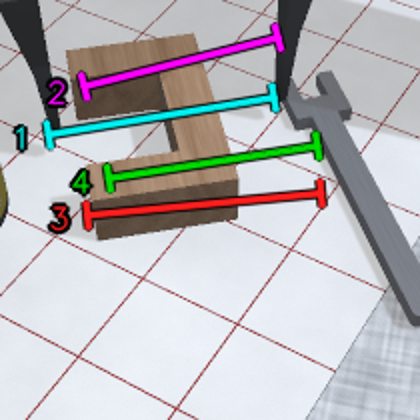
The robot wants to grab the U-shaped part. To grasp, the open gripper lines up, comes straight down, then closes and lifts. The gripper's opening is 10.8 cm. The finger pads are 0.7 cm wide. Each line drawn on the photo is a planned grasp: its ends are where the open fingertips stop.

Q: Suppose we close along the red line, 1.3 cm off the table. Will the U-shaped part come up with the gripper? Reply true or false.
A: false
